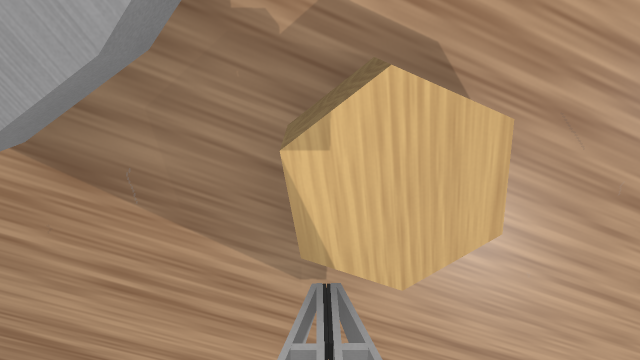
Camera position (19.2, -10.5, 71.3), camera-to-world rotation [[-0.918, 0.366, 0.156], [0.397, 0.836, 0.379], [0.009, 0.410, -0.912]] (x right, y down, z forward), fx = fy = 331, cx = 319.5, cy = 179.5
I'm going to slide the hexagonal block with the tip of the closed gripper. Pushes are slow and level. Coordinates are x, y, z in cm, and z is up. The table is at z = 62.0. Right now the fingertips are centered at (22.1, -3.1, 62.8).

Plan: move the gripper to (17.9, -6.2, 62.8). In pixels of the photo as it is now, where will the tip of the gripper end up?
(420, 167)

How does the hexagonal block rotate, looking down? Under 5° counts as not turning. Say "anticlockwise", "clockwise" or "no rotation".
anticlockwise

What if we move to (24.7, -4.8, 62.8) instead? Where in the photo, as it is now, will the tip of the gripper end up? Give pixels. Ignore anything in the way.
(233, 282)

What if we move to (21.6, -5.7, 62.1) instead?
(308, 215)
